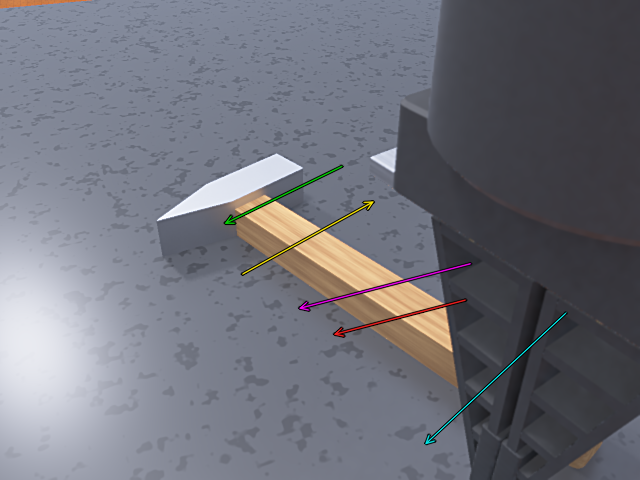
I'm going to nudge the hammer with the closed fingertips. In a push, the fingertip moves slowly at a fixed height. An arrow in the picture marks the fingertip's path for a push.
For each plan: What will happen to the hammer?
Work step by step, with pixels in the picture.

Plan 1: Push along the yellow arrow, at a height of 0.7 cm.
Center of mass: [258, 211]
Path: [242, 274] to [372, 202]
Looking along the push, its line passes 3.0 cm right of the center of mass.
Pushing on the right turns it counterclockwise.
Answer: It slides, and turns counterclockwise by about 65° (seen from above).
